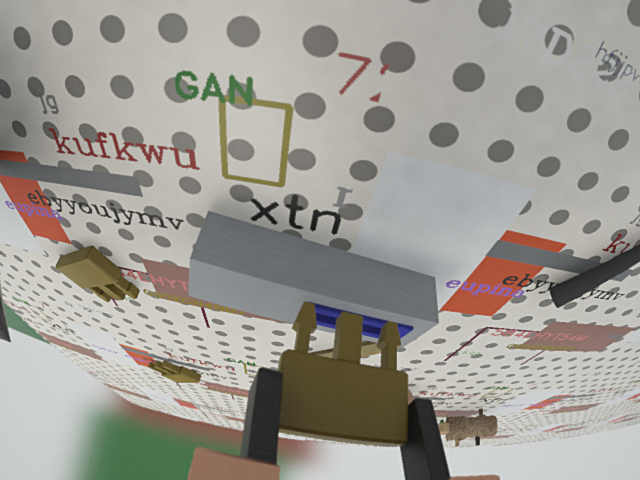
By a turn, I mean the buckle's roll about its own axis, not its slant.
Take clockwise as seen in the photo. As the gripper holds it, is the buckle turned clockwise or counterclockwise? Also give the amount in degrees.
4° counterclockwise
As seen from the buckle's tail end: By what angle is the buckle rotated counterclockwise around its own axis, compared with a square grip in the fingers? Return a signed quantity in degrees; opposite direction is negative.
4
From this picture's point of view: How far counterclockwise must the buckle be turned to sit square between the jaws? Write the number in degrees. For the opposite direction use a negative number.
-4
